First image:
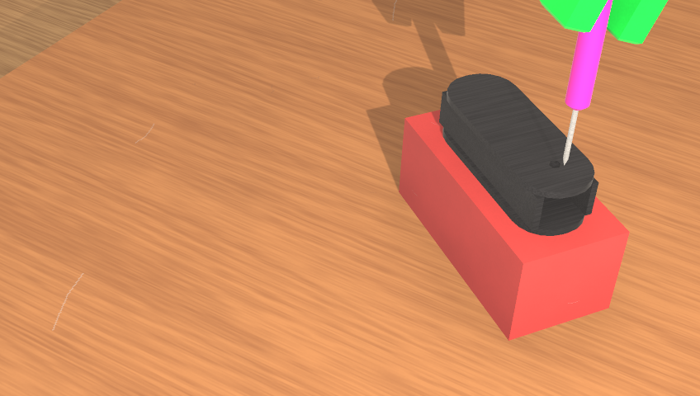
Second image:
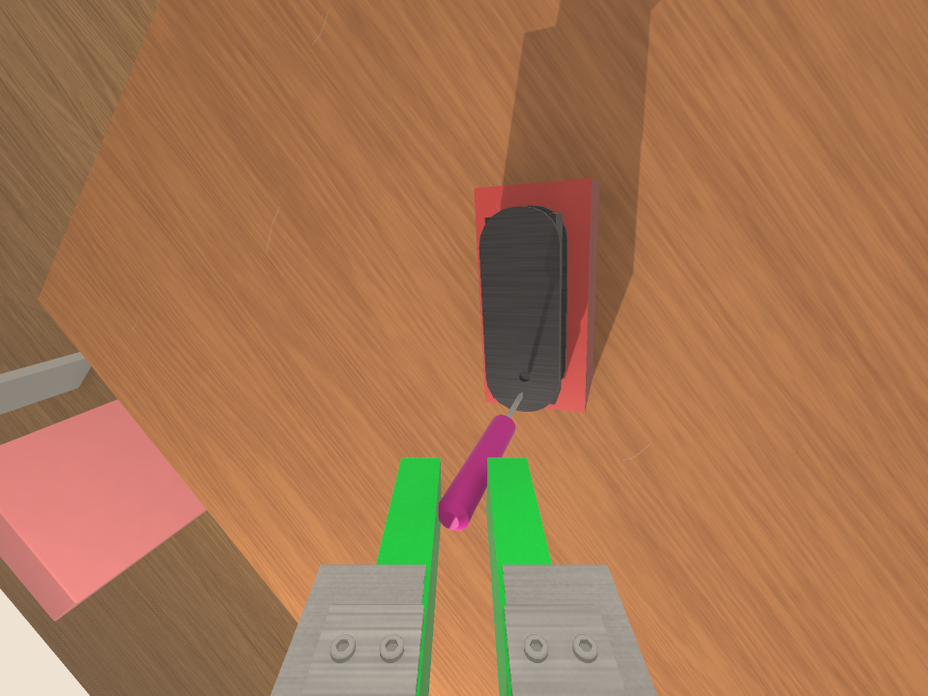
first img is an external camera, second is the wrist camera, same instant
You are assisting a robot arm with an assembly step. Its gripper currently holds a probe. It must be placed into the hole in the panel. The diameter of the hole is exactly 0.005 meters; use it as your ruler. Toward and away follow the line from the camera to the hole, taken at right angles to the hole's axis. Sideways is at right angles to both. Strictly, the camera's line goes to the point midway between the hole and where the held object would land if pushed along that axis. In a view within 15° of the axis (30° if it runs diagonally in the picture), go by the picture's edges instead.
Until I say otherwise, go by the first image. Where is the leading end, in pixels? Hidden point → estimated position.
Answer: (564, 165)
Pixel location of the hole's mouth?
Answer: (554, 164)
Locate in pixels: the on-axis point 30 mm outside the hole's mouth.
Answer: (567, 102)
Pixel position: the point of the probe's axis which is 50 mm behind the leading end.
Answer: (586, 57)
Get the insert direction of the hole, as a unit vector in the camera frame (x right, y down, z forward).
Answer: [-0.03, 0.77, 0.64]
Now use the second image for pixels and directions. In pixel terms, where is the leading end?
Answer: (522, 392)
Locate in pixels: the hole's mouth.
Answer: (524, 376)
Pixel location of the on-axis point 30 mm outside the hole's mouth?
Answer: (505, 407)
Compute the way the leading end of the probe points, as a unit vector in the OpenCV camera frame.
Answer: [0.36, -0.31, 0.88]
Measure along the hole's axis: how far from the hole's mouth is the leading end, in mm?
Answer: 3.9 mm
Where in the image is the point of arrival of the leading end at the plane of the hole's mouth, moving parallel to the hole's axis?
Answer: (524, 389)
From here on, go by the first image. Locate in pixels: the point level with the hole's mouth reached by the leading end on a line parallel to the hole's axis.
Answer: (562, 172)
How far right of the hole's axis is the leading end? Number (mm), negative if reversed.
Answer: 3.7
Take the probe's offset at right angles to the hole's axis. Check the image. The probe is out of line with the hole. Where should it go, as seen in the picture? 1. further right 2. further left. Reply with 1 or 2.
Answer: 2
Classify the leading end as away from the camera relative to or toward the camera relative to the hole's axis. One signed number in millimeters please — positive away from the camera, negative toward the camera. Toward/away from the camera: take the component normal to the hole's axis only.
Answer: -4.6
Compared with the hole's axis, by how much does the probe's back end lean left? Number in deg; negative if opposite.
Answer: 0
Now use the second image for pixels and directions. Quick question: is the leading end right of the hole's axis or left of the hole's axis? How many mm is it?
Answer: right, 2.7 mm
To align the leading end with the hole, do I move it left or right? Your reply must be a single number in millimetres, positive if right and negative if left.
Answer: -2.7
